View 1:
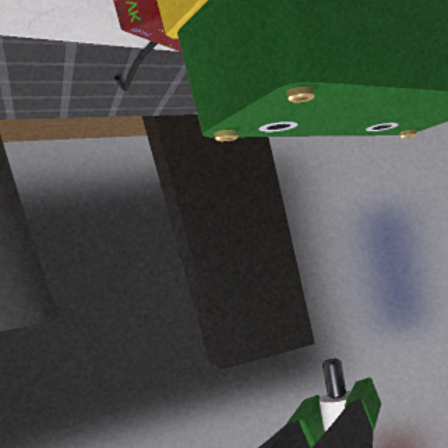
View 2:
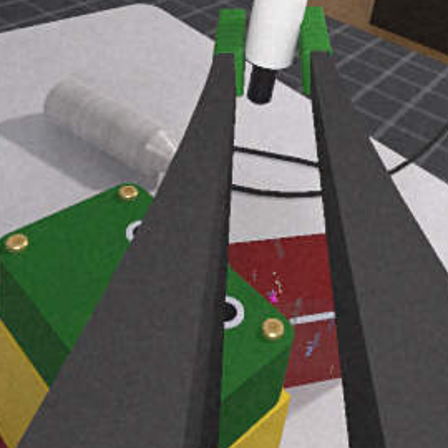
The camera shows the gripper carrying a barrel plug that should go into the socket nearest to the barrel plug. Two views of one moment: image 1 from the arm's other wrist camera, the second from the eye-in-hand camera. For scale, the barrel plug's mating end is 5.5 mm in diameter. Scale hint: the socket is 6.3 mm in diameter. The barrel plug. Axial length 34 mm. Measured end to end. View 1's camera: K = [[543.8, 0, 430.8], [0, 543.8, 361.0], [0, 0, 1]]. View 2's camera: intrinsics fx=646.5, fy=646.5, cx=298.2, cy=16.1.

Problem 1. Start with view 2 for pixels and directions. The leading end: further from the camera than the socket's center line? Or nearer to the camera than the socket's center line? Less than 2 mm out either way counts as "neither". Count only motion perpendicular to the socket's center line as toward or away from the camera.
neither
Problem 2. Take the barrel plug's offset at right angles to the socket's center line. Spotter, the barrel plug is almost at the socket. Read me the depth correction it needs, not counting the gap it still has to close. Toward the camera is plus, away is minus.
+1 mm
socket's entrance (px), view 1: (278,126)
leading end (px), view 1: (331,360)
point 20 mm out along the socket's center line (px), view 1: (296,206)
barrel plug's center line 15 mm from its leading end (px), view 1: (339,409)
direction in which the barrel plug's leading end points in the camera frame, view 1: [-0.11, -0.96, -0.24]
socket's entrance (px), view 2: (225,311)
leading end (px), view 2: (258,100)
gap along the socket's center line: 63 mm
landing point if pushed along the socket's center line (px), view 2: (224,308)
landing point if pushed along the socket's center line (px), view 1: (280,127)
